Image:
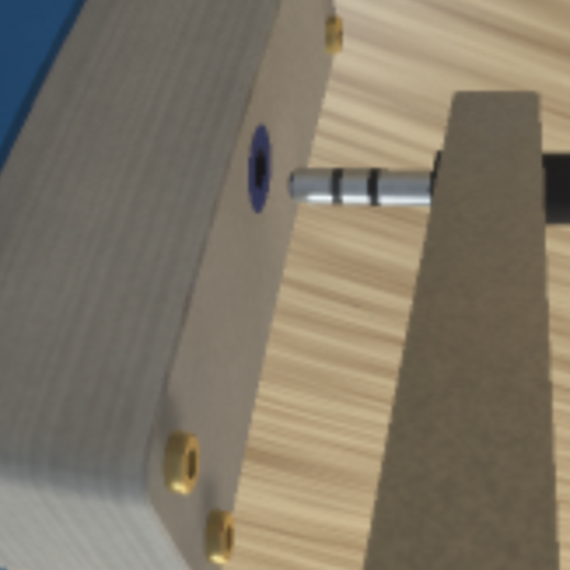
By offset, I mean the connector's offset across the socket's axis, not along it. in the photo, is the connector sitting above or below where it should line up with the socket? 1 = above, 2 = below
2

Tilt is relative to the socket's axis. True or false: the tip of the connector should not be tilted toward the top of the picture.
False

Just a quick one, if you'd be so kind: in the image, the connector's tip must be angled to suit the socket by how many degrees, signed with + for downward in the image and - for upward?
-2°
